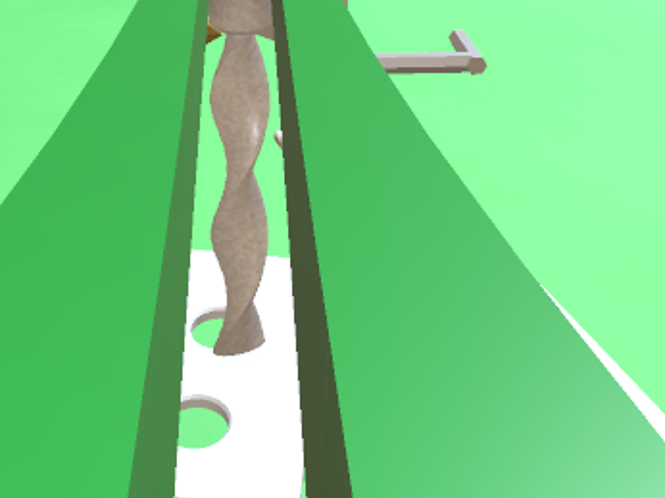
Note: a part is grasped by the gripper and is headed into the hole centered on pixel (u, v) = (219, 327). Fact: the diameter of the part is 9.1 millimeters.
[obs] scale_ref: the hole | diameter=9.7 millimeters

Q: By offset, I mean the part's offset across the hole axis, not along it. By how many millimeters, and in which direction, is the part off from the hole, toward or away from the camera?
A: 7.0 mm toward the camera
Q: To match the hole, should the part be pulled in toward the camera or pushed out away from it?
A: Pushed out
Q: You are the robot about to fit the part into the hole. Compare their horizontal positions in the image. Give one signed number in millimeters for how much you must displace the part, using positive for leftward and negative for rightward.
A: +3.2 mm
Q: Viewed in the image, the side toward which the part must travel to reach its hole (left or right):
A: Left
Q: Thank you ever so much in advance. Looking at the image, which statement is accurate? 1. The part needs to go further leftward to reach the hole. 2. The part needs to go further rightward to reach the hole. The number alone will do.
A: 1
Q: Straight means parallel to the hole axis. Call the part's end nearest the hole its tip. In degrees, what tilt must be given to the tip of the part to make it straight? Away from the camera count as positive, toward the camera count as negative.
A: +2°
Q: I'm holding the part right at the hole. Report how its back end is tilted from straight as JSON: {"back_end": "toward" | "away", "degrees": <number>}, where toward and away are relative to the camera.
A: {"back_end": "away", "degrees": 2}
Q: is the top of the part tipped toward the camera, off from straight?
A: no
